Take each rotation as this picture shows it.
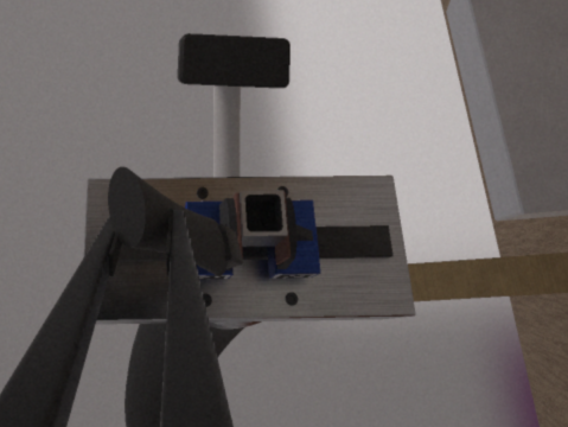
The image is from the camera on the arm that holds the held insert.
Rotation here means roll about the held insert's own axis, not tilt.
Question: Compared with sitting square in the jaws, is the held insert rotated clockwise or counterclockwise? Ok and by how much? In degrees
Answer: 11 degrees counterclockwise
